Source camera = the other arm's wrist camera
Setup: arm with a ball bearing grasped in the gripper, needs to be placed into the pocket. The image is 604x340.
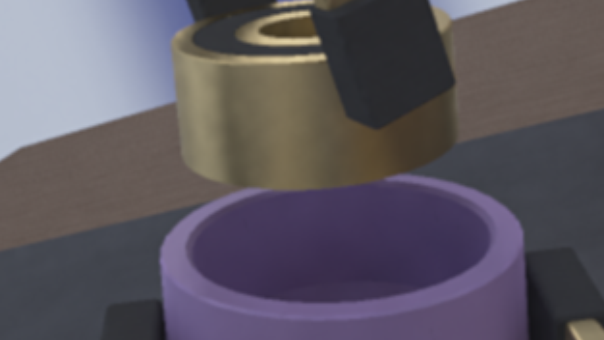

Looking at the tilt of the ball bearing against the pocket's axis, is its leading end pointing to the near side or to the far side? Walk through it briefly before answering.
If it were straight, the ball bearing would be seen about 73° from end-on
It's seen about 71° from end-on
Its tail end leans 73 - 71 = 2° to the near side, so its leading end points to the far side
So: far side

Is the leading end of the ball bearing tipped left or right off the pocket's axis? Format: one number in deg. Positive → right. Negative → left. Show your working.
Leading end at (320, 136)
10 mm back along its center line: (315, 78)
If it were straight, that would be at (315, 77)
The difference has a component of 0.9 px left
At about 6.03 px/mm, that's 0.9 / 6.03 = 0.1 mm
Its tail end leans asin(0.1 / 10) = 1° that way, so its leading end points right
So: 1

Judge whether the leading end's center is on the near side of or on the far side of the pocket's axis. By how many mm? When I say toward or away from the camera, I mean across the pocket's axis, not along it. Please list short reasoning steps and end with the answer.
Leading end at (320, 136), pocket at (339, 231)
Gap along the axis ≈ 12.5 mm
Pushed straight in, it lands at (325, 209)
Its miss has a component of 23.4 px to the far side
Scale that way ≈ 2.32 px/mm
Offset = 23.4 / 2.32 = 10.1 mm
So: 10.1 mm to the far side

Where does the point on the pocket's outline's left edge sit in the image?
(192, 241)

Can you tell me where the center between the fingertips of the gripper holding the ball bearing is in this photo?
(313, 68)

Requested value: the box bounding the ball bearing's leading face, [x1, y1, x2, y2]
[183, 95, 458, 189]

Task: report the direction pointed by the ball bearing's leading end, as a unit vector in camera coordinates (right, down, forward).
[0.09, 0.99, 0.12]

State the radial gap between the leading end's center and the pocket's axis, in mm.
10.3
